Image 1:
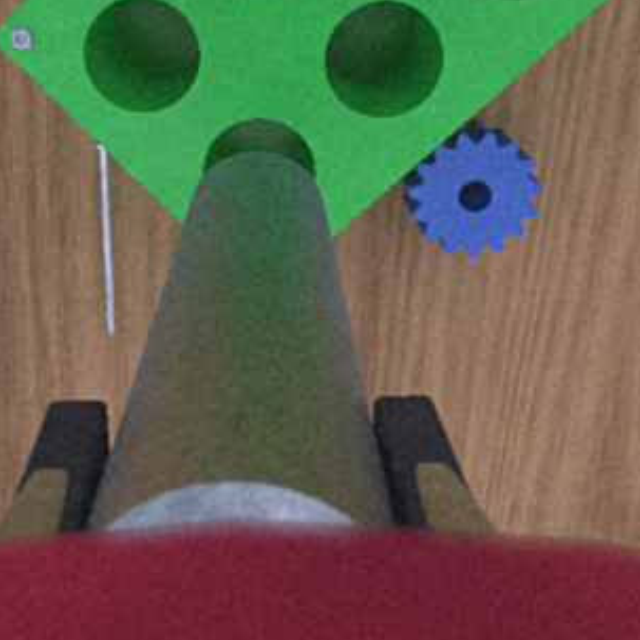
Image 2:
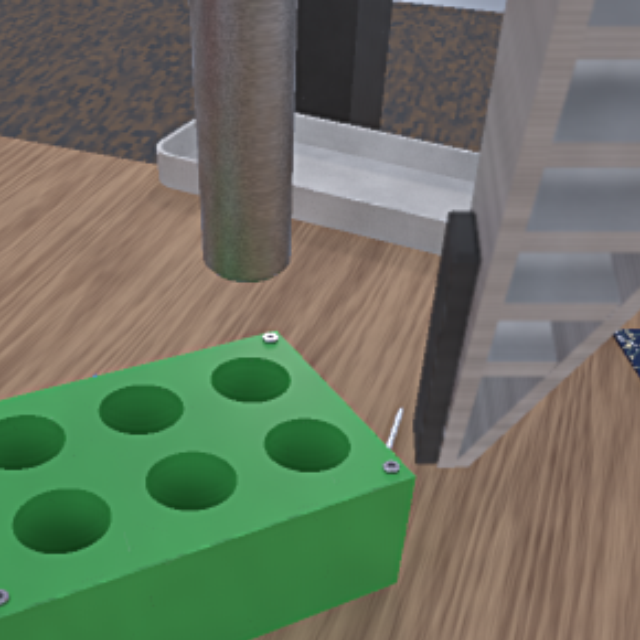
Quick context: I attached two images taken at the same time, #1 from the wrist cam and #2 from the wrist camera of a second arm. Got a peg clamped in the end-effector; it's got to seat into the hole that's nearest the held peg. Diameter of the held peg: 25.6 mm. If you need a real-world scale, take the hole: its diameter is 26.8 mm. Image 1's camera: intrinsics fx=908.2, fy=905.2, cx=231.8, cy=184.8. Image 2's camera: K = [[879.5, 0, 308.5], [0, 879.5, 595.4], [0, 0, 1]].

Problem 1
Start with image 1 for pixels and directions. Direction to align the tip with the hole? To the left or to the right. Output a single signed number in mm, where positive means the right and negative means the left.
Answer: 0.2

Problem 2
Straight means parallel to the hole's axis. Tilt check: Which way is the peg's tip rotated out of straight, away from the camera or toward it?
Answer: The tip is rotated 2° away from the camera.

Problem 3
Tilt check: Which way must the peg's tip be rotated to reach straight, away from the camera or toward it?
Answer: The tip must be rotated 2° toward the camera.

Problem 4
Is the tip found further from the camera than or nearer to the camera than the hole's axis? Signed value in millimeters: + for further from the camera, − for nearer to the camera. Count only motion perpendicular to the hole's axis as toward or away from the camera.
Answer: -4.0

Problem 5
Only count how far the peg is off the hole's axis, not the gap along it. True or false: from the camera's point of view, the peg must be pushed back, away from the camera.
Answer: True
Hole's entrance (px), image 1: [259, 173]
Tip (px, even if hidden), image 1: [257, 214]
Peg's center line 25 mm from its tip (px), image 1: [255, 258]
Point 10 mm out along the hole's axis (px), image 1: [259, 185]
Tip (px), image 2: [246, 263]
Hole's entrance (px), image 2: [250, 379]
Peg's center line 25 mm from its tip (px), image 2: [245, 177]
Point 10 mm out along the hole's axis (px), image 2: [250, 352]
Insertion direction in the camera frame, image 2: [-0.05, 0.67, 0.74]
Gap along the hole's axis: 42.3 mm
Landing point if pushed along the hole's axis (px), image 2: [247, 385]
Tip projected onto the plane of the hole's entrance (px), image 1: [259, 157]

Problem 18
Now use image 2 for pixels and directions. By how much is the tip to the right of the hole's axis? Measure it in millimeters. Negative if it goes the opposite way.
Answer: -1.1

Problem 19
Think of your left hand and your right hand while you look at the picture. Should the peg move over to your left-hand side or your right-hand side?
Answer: It should move over to the right-hand side.
